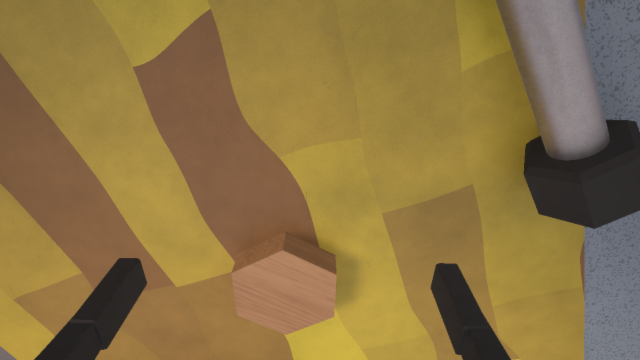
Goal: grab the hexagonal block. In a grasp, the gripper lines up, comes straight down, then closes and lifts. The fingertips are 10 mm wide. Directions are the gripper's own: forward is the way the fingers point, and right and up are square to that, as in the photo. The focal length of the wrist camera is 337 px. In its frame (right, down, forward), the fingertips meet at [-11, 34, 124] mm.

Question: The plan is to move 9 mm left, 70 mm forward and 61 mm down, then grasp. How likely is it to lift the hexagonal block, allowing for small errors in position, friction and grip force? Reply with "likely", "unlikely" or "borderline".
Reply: likely

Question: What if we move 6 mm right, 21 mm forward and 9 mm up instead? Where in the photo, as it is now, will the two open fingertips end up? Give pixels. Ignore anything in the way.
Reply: [177, 218] and [435, 222]

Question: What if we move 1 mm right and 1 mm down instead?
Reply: [149, 273] and [436, 277]

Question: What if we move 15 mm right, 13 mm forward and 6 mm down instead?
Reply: [199, 260] and [457, 264]
